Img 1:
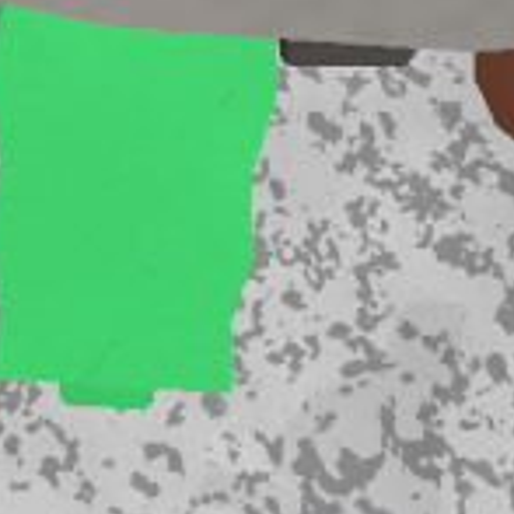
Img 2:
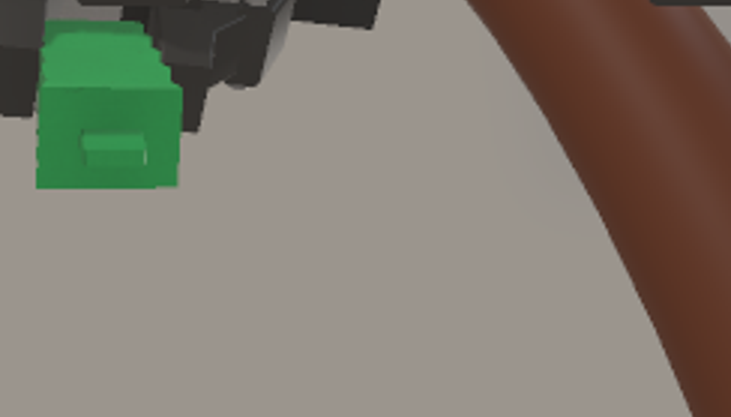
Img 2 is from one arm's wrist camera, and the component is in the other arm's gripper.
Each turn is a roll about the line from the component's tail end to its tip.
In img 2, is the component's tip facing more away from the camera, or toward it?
toward

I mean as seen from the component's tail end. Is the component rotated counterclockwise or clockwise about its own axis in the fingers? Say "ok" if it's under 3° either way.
clockwise

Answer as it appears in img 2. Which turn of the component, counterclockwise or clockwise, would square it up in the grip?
clockwise
